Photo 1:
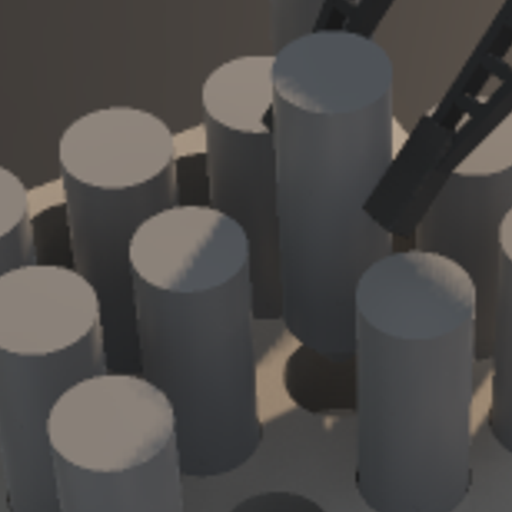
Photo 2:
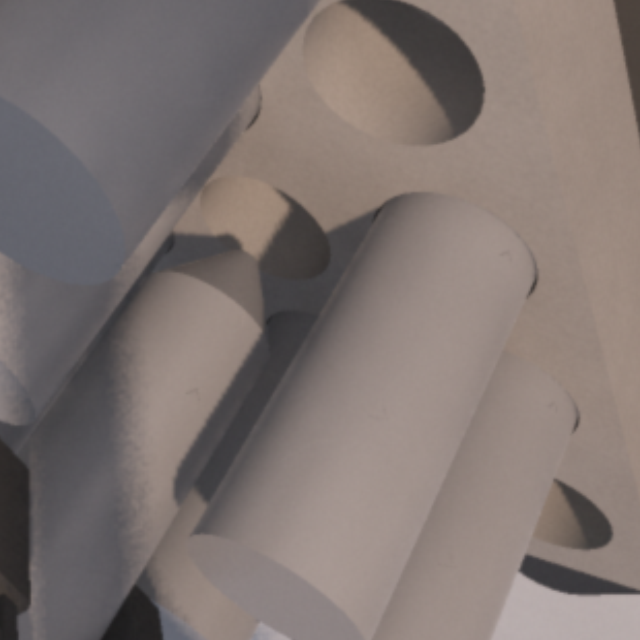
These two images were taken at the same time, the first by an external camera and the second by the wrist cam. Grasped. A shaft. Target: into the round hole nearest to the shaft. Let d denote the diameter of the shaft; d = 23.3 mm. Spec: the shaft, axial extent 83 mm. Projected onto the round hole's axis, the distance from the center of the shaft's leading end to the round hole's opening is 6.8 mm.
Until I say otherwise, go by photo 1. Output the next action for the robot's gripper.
It's lined up and straight, so guide it straight in.
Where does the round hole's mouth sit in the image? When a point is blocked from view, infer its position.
[338, 375]
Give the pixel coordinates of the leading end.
[339, 354]
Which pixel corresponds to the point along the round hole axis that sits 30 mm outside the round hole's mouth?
[336, 281]
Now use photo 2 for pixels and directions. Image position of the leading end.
[245, 259]
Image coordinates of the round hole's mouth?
[263, 229]
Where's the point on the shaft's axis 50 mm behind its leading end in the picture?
[76, 514]
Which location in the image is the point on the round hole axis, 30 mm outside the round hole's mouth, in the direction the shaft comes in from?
[172, 366]
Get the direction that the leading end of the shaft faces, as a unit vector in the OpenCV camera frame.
[0.54, -0.68, 0.50]
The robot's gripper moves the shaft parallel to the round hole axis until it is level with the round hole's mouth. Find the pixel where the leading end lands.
[264, 230]
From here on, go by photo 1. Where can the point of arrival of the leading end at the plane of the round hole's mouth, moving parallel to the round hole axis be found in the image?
[339, 375]
